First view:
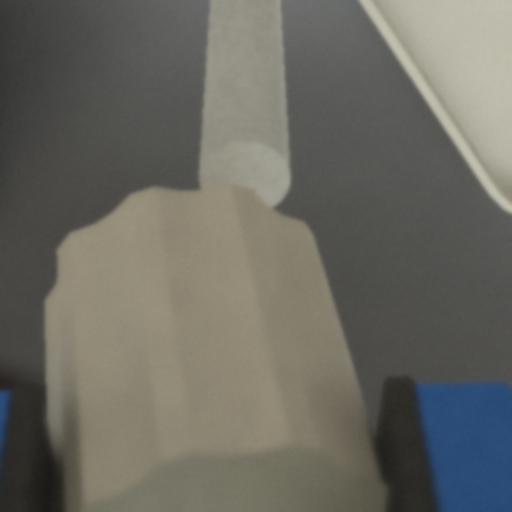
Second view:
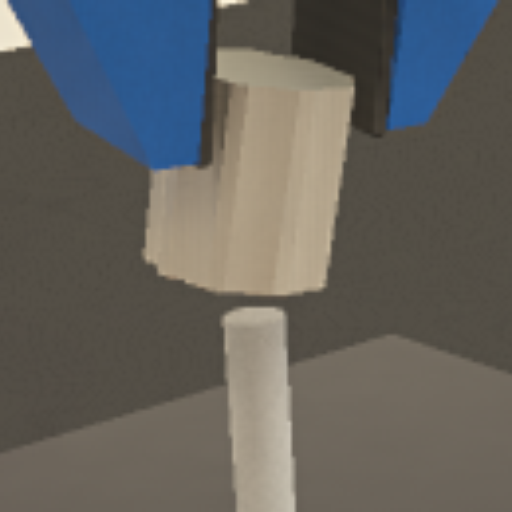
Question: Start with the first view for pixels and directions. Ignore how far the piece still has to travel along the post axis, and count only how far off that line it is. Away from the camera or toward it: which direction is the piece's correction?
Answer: Toward the camera.

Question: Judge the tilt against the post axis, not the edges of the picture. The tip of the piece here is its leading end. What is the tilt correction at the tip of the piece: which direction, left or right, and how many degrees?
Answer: Right, 10°

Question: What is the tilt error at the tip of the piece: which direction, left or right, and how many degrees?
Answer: Left, 10°

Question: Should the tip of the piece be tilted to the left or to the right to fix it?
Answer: The tip should be tilted to the right.

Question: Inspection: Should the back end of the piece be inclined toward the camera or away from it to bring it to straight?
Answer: The back end should be inclined 5° toward the camera.

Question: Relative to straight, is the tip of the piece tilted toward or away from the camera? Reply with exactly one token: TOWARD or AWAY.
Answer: TOWARD

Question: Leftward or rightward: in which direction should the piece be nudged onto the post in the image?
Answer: Rightward
